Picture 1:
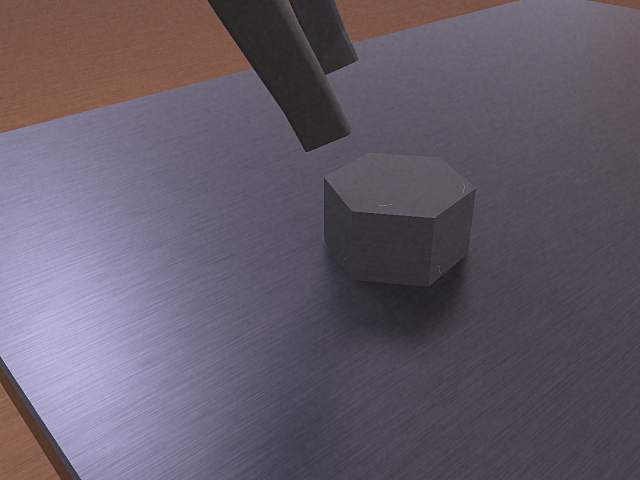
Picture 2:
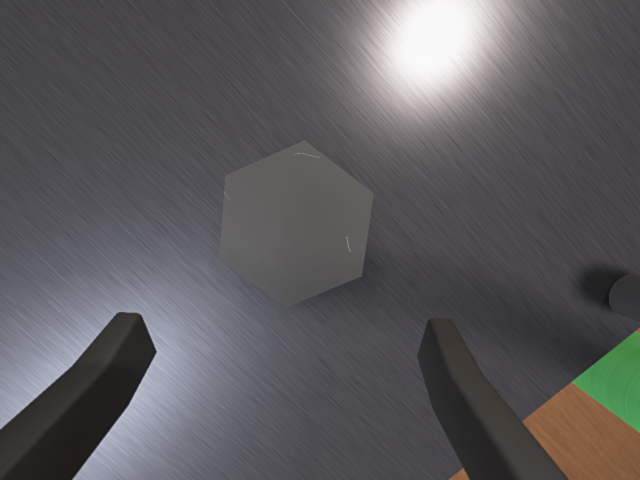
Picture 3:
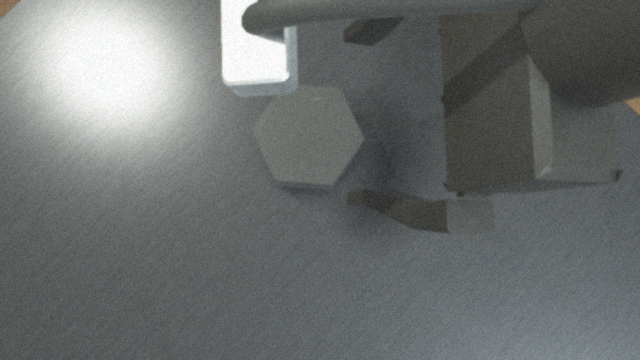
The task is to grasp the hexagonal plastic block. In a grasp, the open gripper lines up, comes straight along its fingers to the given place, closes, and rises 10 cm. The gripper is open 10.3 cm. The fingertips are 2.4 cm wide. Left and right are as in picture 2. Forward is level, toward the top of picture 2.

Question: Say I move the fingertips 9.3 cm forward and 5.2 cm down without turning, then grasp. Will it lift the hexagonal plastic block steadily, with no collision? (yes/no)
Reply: no
